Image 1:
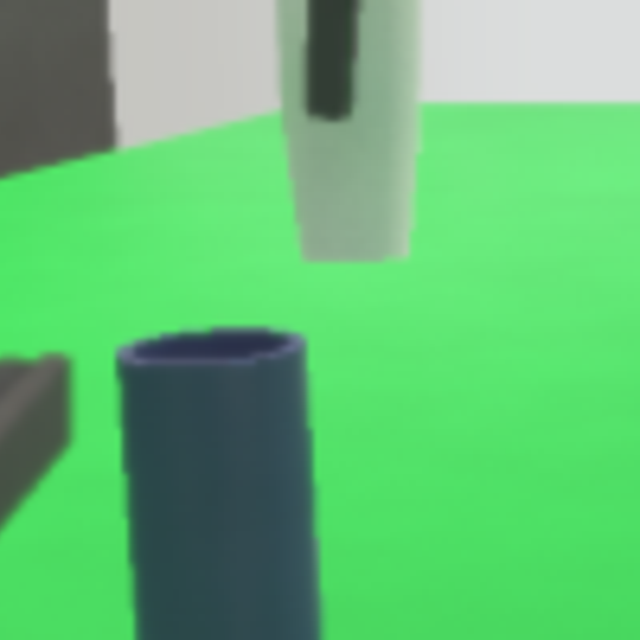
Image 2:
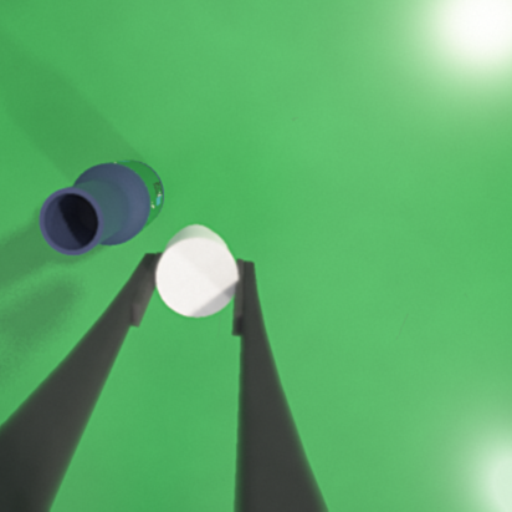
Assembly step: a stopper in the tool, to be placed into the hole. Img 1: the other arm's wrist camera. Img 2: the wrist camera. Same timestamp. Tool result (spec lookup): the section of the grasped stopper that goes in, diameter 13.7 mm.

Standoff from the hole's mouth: 2.4 mm
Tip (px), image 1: (355, 257)
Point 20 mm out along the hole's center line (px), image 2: (41, 235)
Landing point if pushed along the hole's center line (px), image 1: (356, 281)
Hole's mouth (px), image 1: (211, 345)
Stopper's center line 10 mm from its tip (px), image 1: (352, 156)
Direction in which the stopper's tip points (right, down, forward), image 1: [0.02, 1.00, 0.06]
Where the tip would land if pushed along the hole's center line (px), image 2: (196, 245)
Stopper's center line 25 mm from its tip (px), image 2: (196, 274)
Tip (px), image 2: (195, 247)
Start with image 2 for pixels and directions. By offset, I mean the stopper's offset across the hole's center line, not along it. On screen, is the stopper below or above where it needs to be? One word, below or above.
below
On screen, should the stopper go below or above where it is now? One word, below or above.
above
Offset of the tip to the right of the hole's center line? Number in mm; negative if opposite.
30.6
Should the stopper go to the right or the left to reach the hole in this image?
The left
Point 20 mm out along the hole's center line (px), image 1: (196, 119)
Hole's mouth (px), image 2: (70, 221)
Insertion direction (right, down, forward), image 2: [0.08, -0.12, 0.99]
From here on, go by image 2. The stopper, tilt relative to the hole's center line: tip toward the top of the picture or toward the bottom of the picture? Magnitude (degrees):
Up, 0.2°
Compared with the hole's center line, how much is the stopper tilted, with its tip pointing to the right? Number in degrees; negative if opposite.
-5.1
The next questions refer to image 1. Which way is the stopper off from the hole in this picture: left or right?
right
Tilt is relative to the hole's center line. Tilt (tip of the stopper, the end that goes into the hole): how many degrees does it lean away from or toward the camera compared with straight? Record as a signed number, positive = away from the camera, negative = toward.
-4.9°
